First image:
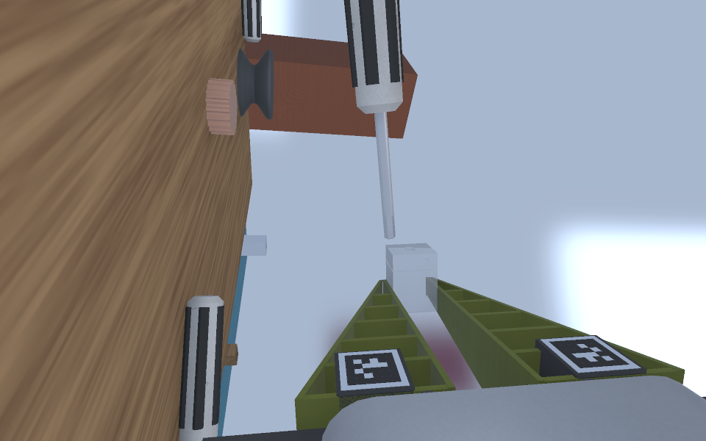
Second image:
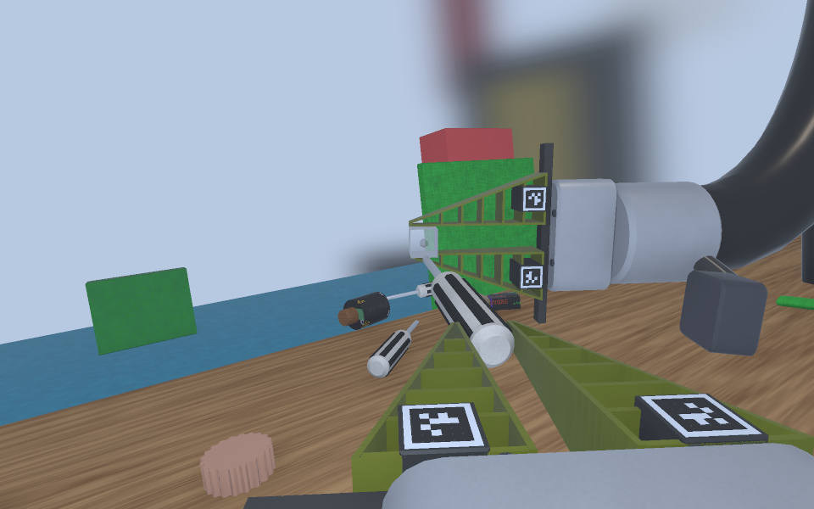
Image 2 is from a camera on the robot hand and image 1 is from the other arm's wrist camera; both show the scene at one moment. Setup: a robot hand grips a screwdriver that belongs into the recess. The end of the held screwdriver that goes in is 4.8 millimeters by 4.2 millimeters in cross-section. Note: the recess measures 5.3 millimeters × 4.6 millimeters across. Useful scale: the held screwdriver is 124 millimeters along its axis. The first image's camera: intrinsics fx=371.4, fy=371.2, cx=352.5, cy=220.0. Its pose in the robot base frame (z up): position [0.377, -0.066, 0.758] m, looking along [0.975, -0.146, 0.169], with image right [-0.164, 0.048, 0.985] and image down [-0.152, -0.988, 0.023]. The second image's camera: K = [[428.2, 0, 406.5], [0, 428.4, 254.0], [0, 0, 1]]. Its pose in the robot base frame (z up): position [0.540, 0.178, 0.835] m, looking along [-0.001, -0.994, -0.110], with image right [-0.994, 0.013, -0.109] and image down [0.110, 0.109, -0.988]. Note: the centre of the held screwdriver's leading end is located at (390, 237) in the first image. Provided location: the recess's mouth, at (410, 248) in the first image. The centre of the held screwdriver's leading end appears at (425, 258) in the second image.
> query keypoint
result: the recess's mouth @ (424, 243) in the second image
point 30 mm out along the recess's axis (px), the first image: (410, 179)
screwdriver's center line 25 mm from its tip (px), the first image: (385, 180)
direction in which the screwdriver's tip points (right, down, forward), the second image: [-0.17, -0.26, 0.95]
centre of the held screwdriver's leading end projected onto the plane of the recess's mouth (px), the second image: (425, 257)
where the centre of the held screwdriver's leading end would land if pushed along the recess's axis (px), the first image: (390, 250)

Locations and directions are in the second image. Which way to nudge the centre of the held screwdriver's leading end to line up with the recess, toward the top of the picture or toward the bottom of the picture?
up

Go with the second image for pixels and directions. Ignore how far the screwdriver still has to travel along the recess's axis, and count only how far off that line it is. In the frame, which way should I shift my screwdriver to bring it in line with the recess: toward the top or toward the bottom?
top

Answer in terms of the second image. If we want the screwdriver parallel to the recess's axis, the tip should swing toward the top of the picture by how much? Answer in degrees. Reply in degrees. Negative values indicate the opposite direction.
-4.6

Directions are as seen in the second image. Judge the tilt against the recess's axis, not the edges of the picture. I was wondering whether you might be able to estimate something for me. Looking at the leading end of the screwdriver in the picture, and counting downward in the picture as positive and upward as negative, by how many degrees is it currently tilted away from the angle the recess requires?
-4.6°

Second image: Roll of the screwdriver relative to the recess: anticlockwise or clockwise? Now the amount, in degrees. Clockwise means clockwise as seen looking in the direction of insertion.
Unclear from this view: somewhere between 7.0 degrees clockwise and 25.0 degrees anticlockwise. I'd look again from closer, or from another side.
